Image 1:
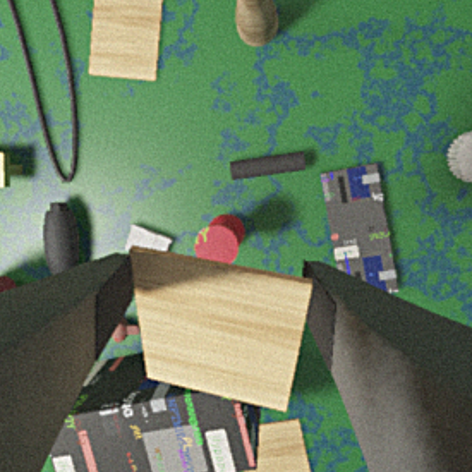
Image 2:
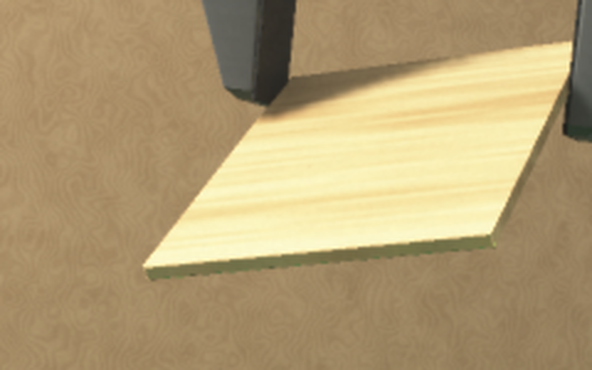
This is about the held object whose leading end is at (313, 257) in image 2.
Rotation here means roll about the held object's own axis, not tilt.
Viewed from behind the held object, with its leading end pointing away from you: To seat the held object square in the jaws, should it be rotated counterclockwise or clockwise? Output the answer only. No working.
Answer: counterclockwise
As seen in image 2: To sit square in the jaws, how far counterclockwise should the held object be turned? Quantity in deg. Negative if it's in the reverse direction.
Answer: -13
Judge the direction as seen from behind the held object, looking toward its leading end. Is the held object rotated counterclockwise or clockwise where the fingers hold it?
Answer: clockwise
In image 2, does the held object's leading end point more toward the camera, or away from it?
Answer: toward
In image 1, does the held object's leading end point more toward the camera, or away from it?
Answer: away
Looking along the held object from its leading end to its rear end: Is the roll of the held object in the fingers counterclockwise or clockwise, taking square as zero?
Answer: counterclockwise
